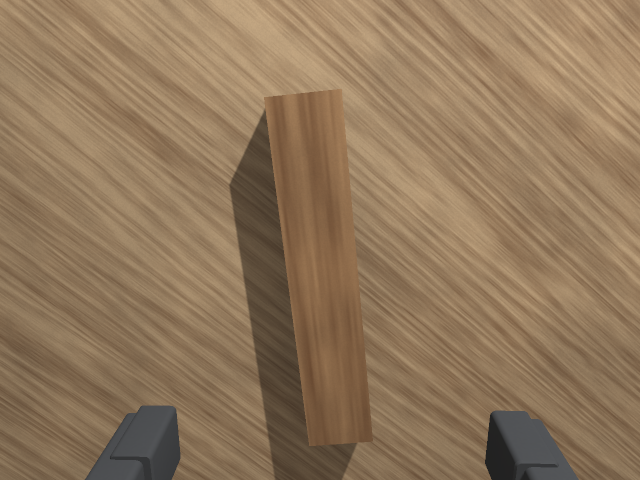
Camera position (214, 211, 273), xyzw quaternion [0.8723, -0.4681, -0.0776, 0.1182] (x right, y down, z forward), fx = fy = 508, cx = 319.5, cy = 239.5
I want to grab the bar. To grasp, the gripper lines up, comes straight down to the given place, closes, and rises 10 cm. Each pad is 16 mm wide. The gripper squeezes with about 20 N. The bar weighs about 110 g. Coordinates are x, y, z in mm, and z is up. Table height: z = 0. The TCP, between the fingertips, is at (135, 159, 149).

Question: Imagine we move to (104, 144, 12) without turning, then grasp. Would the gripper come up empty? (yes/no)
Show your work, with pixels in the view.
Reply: Open fingertips: (245, 330) and (401, 331)
Their height above the table: 12 mm
Way in: clear.
The fingers overlap it by 14 mm from their tips.
Width at the pads: 37 mm
Once gripped, the pads press on it about 5° from head-on.
Weight: about 110 g
Center of mass: (324, 277), 33 mm horizontally from the middle of where it's gripped
The pads can hold that.
Answer: no
